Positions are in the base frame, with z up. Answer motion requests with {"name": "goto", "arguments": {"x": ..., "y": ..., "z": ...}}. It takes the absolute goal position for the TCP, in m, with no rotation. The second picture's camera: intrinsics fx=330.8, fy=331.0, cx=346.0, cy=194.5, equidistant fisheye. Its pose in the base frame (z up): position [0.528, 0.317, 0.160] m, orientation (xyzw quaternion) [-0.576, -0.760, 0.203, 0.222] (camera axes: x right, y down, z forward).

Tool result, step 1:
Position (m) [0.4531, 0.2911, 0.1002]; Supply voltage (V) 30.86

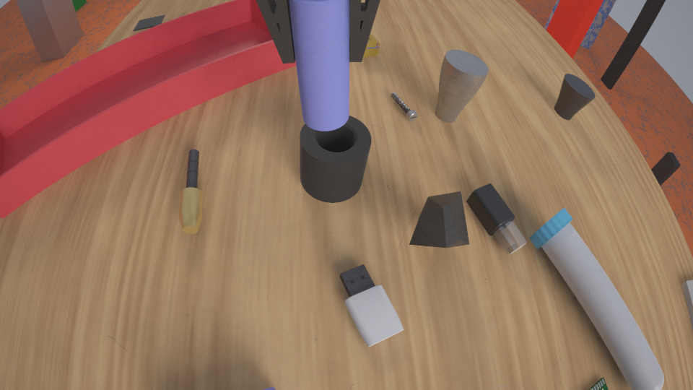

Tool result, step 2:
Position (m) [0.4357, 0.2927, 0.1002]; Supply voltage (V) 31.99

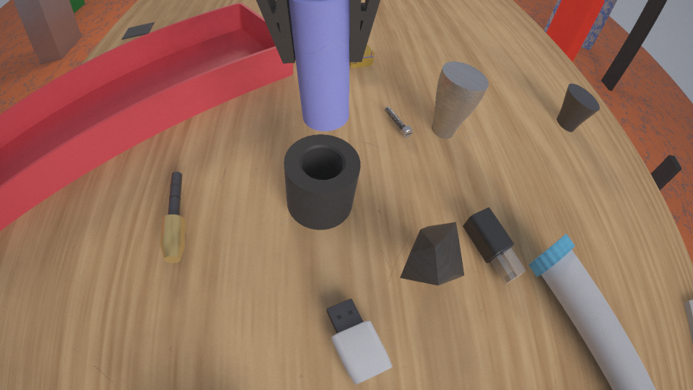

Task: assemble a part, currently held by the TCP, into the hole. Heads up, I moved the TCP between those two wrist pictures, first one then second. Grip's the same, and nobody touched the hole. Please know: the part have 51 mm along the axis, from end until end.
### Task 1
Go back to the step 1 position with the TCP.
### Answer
{"name": "goto", "arguments": {"x": 0.4531, "y": 0.2911, "z": 0.1002}}
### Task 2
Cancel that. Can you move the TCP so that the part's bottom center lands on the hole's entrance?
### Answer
{"name": "goto", "arguments": {"x": 0.4368, "y": 0.2931, "z": 0.0733}}
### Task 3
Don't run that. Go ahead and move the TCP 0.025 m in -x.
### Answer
{"name": "goto", "arguments": {"x": 0.4107, "y": 0.2927, "z": 0.1002}}
